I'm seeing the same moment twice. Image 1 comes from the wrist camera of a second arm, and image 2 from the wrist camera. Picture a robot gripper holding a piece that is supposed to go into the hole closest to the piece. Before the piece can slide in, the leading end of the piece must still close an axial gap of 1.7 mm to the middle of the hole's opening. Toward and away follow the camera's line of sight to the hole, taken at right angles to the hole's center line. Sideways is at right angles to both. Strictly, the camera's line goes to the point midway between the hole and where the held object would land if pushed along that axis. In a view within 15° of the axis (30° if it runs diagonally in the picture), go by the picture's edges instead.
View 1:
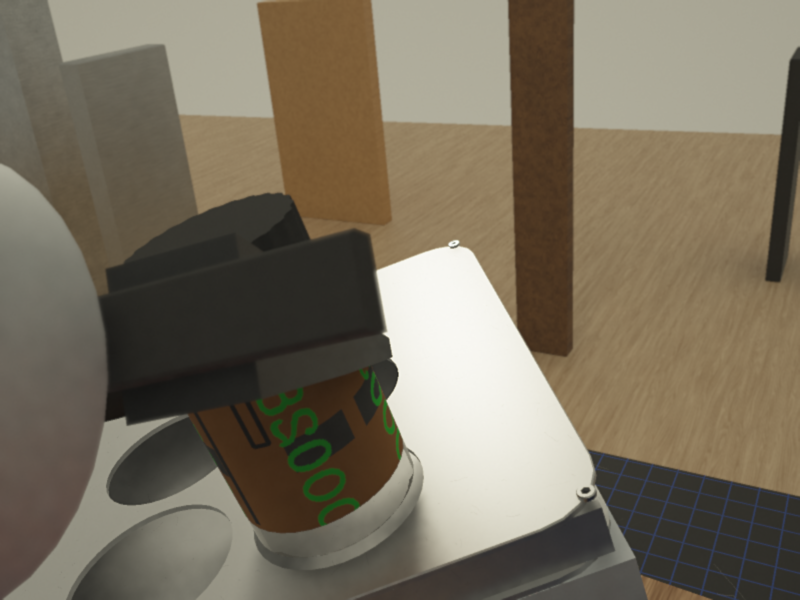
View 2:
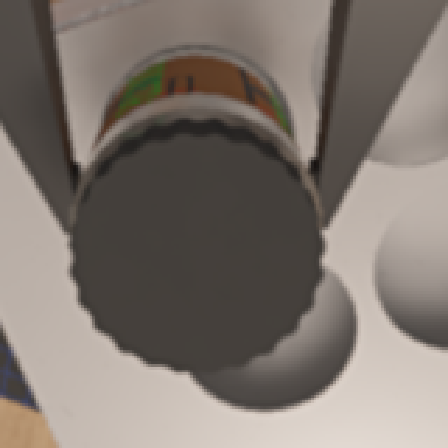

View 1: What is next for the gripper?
Shift the piece 1 mm away from the camera. Then slide it straight in.
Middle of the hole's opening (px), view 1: (338, 499)
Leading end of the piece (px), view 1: (336, 497)
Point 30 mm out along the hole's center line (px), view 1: (295, 412)
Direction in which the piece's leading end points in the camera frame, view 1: [0.34, 0.84, 0.42]
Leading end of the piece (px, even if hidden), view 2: (194, 140)
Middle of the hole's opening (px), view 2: (197, 143)
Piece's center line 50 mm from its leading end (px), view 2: (196, 202)
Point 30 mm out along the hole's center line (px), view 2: (197, 177)
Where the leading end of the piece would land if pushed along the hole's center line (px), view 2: (194, 138)
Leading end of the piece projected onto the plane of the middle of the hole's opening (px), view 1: (339, 502)
